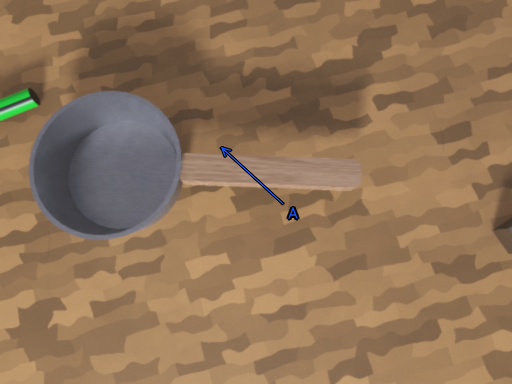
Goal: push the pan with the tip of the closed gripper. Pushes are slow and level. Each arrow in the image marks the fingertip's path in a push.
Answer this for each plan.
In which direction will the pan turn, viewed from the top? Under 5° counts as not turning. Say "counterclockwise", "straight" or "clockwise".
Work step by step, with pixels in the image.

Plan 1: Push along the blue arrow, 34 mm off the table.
Center of mass: (134, 170)
Path: (282, 203) to (221, 147)
Looking along the push, its line passes 60 mm right of the center of mass.
Pushing on the right turns it counterclockwise.
Answer: counterclockwise
